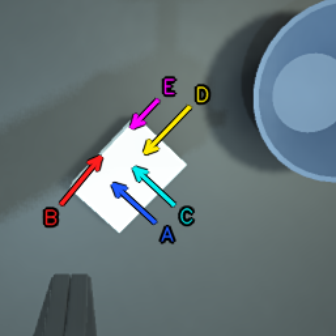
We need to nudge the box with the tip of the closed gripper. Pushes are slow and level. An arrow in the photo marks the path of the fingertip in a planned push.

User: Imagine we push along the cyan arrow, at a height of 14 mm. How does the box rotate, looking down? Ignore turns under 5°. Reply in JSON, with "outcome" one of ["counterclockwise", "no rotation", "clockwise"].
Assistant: {"outcome": "counterclockwise"}
